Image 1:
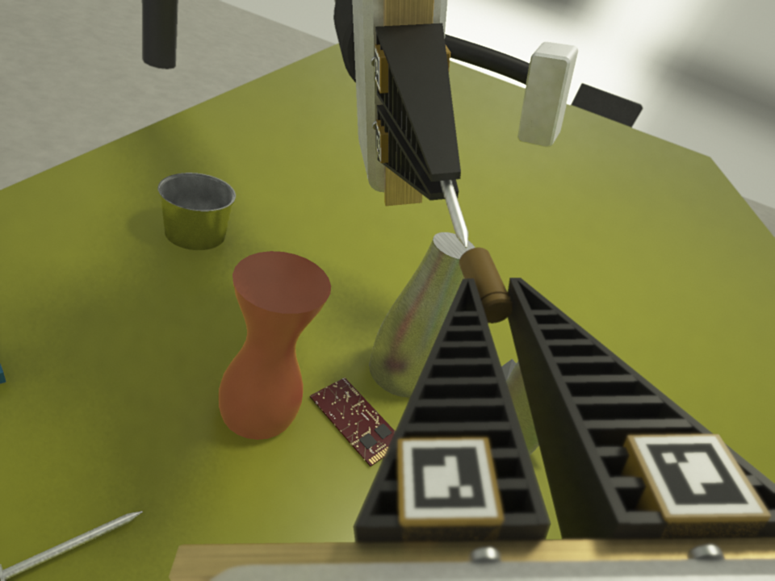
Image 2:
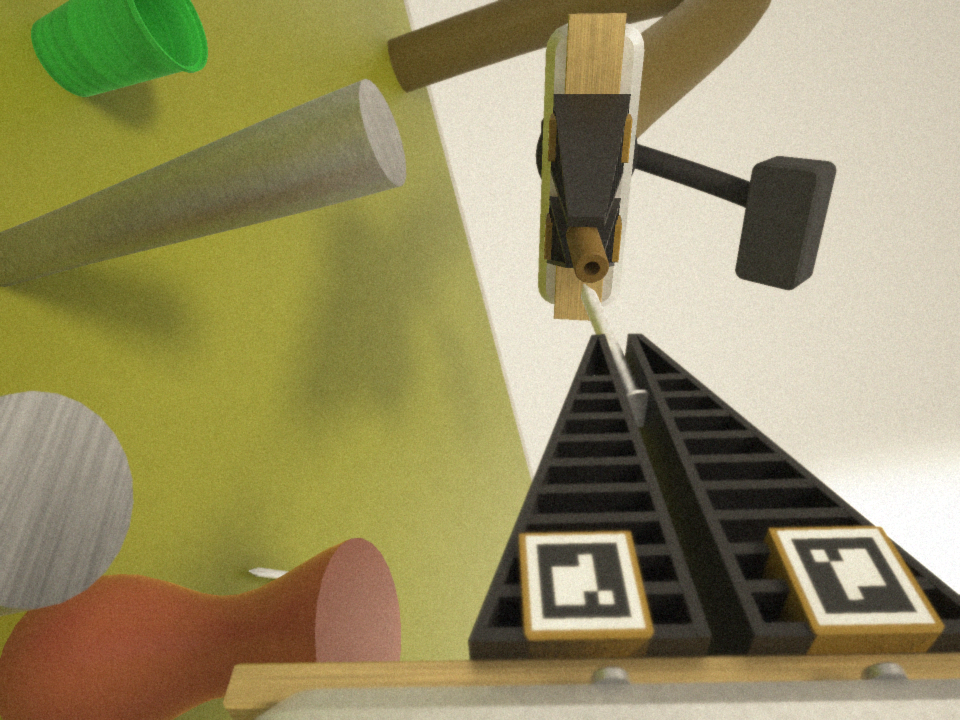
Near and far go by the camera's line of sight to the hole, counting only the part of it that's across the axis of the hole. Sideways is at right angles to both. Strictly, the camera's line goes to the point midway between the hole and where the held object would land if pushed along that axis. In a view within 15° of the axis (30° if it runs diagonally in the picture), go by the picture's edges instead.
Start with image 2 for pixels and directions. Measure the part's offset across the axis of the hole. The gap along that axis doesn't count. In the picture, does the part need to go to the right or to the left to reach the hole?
It needs to go to the right.
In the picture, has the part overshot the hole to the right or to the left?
It has overshot to the left.
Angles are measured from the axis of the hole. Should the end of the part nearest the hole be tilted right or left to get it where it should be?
right
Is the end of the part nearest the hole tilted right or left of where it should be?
left
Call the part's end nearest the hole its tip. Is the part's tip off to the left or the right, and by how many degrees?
The left, 4°
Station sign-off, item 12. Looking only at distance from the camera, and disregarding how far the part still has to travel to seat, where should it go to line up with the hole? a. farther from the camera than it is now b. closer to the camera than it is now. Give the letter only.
a
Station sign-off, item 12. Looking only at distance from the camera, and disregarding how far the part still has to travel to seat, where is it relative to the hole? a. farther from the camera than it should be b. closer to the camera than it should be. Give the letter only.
b
